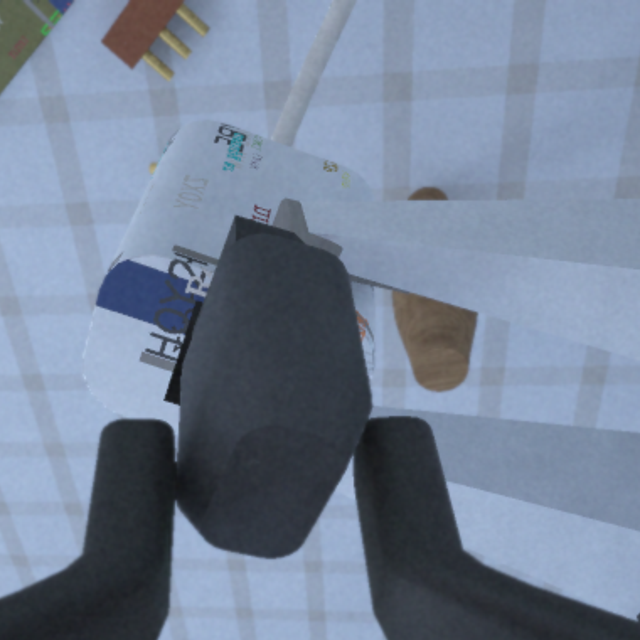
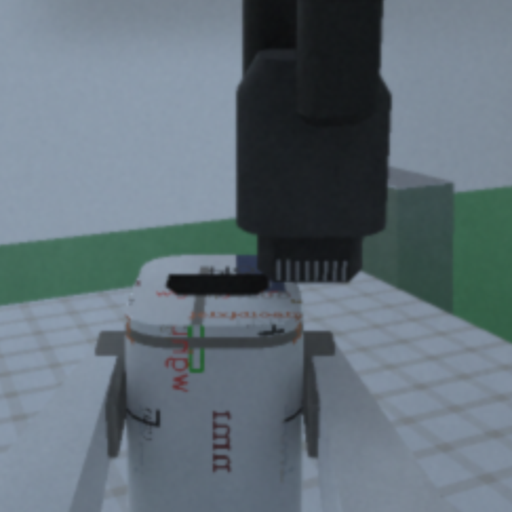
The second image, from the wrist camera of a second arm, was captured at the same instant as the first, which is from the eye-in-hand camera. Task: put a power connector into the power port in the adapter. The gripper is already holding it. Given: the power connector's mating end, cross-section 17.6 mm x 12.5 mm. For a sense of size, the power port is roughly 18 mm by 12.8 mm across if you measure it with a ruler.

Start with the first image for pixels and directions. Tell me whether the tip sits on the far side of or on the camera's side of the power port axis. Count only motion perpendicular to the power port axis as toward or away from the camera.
camera's side
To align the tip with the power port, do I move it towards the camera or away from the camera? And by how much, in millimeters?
away, 15 mm
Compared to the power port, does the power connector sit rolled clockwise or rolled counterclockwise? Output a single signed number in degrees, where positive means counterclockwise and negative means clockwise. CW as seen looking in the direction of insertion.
-1
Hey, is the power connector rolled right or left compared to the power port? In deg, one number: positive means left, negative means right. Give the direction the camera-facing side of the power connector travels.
-1
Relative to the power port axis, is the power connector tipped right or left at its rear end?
right
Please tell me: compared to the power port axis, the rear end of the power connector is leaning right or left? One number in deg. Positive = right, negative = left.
8
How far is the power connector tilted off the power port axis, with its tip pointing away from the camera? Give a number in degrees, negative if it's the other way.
-1
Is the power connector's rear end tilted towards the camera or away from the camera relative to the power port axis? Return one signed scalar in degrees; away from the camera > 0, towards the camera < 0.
1
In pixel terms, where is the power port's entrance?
(222, 367)
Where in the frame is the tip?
(259, 288)
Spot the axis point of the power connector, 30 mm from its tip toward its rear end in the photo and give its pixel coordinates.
(268, 450)
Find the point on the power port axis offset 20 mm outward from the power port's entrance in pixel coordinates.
(201, 460)
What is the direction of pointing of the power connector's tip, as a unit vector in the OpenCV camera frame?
[-0.01, -0.68, 0.73]
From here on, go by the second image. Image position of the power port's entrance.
(218, 284)
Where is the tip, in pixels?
(308, 267)
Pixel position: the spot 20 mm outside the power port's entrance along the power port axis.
(217, 169)
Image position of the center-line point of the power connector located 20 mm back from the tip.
(311, 154)
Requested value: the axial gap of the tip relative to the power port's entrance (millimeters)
3 mm
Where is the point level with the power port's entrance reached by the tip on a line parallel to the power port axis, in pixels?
(308, 285)
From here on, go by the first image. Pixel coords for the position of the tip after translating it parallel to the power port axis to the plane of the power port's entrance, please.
(262, 276)
